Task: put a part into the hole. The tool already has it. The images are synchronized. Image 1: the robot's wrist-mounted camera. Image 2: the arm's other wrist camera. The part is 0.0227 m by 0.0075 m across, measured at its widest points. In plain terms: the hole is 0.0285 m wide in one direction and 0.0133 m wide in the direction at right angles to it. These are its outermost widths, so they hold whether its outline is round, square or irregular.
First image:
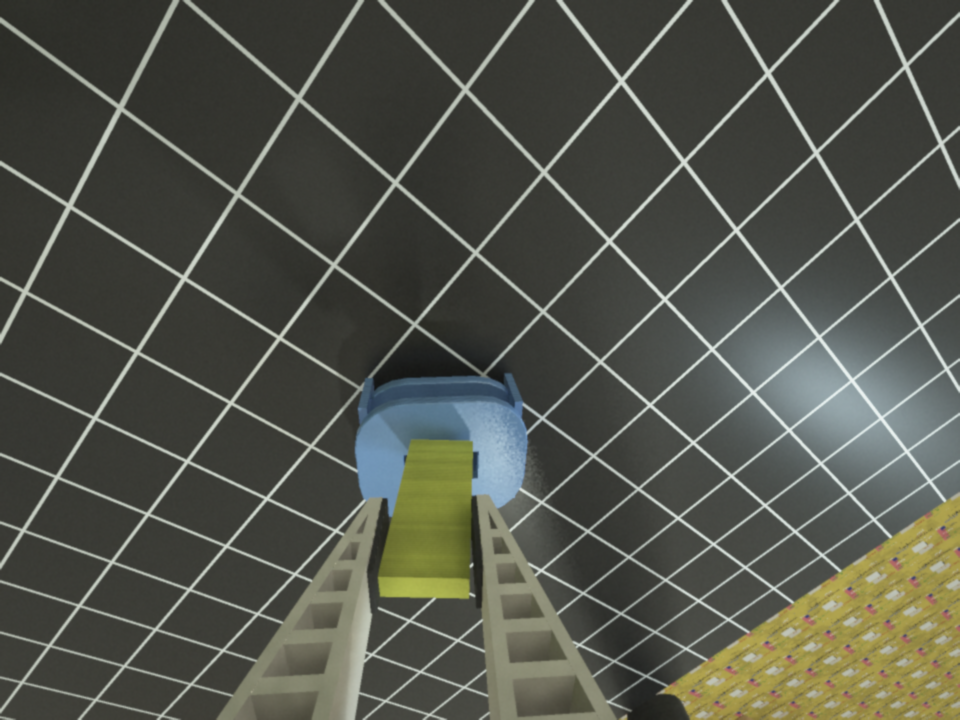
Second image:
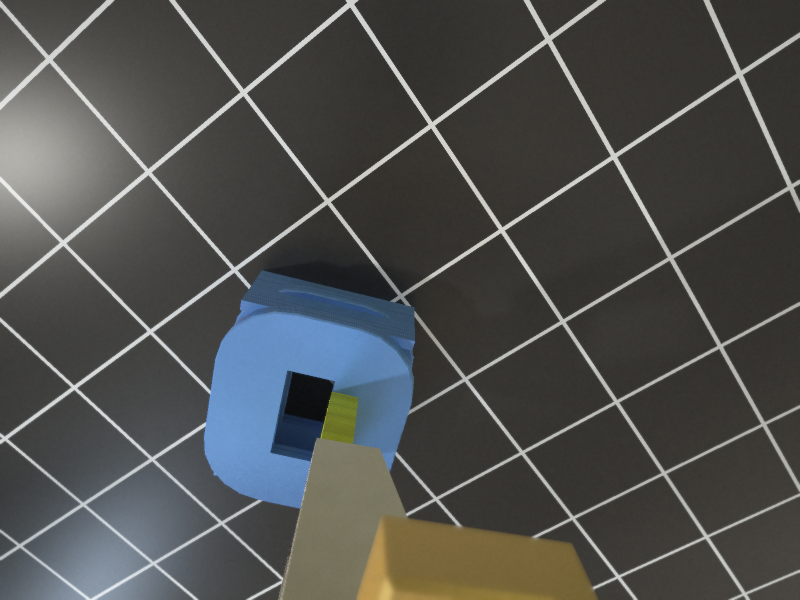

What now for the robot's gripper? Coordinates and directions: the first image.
Tilt the part's back end 7° to the right, pivoting on its tip. Shift the part 10 mm further from the camera. Then push it straight in.
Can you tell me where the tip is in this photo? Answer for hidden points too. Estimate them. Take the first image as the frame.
(442,448)
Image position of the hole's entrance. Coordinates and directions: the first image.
(441,467)
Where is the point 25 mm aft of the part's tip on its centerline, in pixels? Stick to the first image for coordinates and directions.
(435,497)
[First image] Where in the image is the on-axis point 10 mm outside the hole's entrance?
(442,485)
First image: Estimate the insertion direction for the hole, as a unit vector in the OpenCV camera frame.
[-0.12, -0.43, 0.89]
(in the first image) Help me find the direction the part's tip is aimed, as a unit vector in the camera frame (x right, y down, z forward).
[0.00, -0.43, 0.90]
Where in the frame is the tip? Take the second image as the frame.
(336,430)
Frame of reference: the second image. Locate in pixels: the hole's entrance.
(301,418)
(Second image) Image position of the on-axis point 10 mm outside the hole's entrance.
(295,440)
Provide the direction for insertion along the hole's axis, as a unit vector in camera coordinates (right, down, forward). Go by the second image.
[0.02, -0.40, 0.92]
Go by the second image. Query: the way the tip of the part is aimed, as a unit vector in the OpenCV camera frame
[-0.01, -0.28, 0.96]
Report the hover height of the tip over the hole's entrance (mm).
2
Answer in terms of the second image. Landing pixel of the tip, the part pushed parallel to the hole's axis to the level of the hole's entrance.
(336,426)
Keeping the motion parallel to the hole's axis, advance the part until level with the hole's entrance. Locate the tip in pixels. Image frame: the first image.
(442,445)
